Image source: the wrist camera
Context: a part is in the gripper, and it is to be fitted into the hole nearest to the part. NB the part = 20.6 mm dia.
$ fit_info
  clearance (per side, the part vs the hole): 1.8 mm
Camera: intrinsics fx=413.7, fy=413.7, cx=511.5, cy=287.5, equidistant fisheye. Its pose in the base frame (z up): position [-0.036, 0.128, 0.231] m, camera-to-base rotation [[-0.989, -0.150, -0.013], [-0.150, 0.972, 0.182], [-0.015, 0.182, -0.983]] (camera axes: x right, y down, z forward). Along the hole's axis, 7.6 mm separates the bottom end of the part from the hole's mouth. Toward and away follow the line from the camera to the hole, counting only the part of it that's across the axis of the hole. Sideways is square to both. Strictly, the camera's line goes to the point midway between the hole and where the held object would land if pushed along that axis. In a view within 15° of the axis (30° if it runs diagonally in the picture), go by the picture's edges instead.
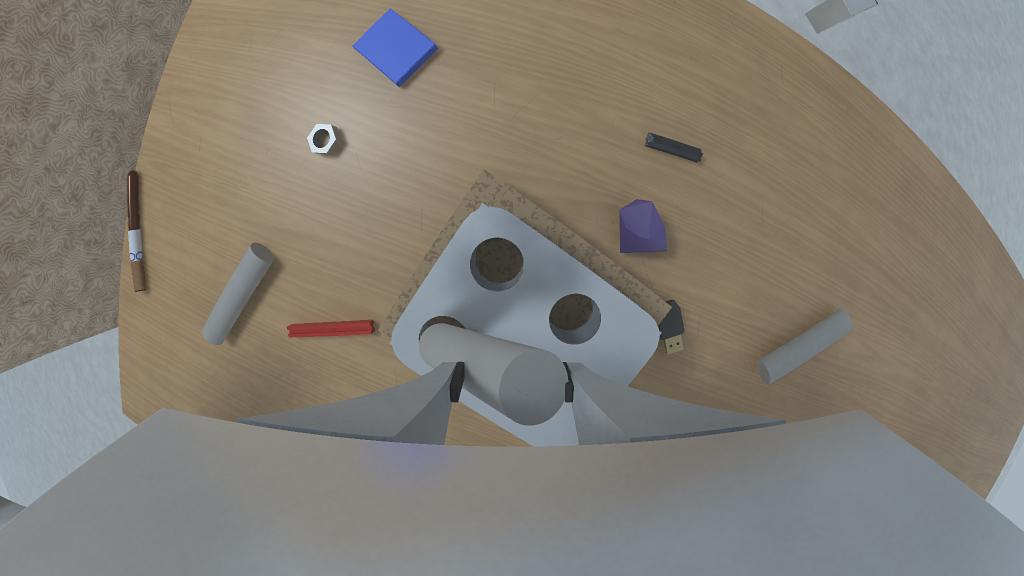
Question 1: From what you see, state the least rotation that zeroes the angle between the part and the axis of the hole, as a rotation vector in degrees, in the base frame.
[-14, 25, 0]
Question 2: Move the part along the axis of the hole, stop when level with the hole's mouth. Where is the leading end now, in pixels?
(443, 340)
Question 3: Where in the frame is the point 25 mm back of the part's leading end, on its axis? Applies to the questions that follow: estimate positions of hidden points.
(458, 354)
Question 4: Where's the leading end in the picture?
(441, 345)
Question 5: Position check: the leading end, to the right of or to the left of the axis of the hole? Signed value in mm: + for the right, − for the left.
0
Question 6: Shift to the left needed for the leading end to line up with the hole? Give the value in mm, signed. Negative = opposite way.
0
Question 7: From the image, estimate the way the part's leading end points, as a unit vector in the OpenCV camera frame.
[-0.44, 0.00, 0.90]
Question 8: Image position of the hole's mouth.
(443, 340)
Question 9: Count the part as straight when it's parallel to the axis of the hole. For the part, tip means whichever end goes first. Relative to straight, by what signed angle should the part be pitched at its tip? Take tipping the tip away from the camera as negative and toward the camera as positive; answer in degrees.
+23°
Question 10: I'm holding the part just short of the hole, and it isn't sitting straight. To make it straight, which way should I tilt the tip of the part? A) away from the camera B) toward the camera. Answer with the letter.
B
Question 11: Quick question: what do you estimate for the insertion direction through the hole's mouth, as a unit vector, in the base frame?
[0.00, 0.00, -1.00]
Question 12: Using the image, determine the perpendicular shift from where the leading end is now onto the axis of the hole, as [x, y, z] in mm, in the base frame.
[0.0, 0.0, 0.0]
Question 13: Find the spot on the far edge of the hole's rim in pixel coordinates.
(432, 361)
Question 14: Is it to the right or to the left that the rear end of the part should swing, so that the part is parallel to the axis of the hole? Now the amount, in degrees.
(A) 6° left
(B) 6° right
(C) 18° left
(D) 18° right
C
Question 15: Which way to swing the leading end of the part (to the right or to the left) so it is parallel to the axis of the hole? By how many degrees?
Right, 18°
